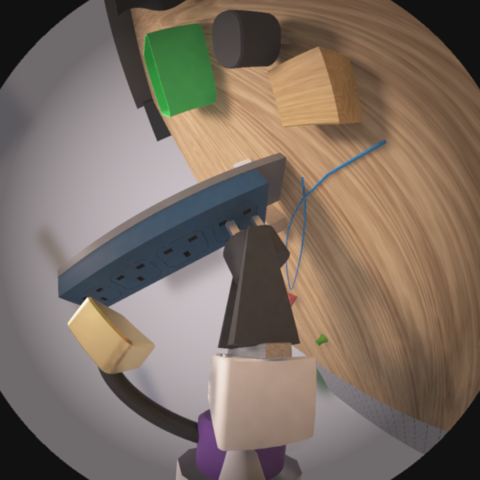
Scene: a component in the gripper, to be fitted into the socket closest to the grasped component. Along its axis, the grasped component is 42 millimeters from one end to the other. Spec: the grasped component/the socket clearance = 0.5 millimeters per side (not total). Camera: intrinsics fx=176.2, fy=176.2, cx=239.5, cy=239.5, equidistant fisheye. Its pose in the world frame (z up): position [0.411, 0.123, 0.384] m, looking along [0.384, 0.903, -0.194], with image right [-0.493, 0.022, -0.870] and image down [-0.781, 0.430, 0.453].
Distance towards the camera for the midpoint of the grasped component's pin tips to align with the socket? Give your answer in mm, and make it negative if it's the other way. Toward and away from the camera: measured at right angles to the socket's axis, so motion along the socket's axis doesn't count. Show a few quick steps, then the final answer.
Leading end at [239, 227], socket at [236, 223]
Gap along the axis ≈ 6.3 mm
Pushed straight in, it lands at [235, 222]
Its miss has a component of 1.6 px closer to the camera
Scale that way ≈ 0.62 px/mm
Offset = 1.6 / 0.62 = 2.6 mm
=> -2.6
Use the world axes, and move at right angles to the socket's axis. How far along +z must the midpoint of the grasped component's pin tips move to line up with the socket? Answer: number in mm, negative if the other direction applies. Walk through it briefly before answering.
Move right ≈ -0.7 mm, along [0.02, -0.26, -0.97]
Move farther from the camera ≈ 2.6 mm, along [-0.07, 0.96, -0.26]
z: -0.7 × -0.97 + 2.6 × -0.26 = 0.0 mm
=> 0.0
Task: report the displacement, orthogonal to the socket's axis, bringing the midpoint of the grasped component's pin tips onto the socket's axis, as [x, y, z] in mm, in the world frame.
[-0.2, 2.7, 0.0]
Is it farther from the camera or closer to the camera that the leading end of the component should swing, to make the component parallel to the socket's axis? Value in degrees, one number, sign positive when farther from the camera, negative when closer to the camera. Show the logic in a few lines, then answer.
If it were straight, the component would be seen about 60° from end-on
It's seen about 58° from end-on
Its tail end leans 60 - 58 = 2° closer to the camera, so its leading end points farther from the camera
=> -2
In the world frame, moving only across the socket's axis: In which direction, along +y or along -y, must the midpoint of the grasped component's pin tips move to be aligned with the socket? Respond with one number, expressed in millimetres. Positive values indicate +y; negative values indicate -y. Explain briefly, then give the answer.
Move right ≈ -0.7 mm, along [0.02, -0.26, -0.97]
Move farther from the camera ≈ 2.6 mm, along [-0.07, 0.96, -0.26]
y: -0.7 × -0.26 + 2.6 × 0.96 = 2.7 mm
=> 2.7
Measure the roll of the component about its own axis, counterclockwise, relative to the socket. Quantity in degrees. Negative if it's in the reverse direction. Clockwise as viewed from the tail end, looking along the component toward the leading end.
-17
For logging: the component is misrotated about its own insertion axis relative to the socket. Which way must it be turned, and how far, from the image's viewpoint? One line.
counterclockwise 17 degrees
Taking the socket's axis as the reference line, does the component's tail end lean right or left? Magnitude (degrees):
left, 4°
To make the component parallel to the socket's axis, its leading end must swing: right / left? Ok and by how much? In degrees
left, 4°
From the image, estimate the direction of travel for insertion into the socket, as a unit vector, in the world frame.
[1.00, 0.07, 0.00]
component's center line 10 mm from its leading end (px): [244, 236]
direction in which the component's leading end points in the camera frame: [-0.42, -0.77, 0.47]
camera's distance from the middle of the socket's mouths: 15.1 cm
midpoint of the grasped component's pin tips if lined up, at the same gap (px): [239, 229]
